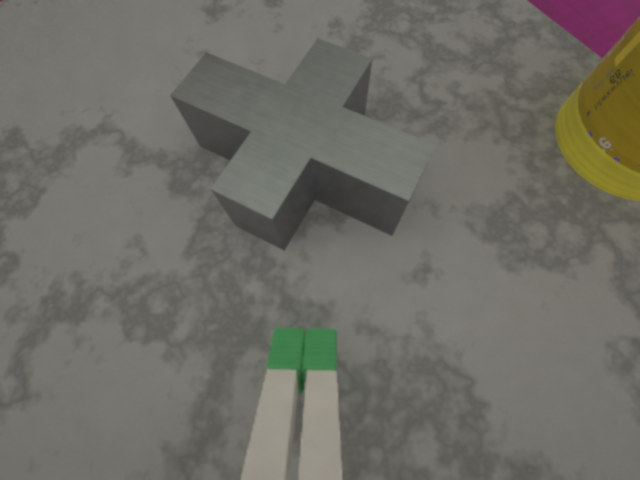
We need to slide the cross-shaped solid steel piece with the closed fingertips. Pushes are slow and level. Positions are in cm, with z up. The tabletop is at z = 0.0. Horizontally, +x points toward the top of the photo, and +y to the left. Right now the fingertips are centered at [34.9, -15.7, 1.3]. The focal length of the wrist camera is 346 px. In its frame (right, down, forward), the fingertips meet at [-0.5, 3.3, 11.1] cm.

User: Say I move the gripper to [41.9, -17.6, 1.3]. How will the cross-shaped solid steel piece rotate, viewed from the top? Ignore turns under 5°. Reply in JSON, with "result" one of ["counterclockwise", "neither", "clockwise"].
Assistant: {"result": "counterclockwise"}

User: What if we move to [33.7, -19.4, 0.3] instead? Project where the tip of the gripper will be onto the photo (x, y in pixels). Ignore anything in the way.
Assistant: [418, 380]

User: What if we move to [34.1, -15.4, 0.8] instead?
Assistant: [299, 367]

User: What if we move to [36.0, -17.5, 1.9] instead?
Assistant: [361, 302]
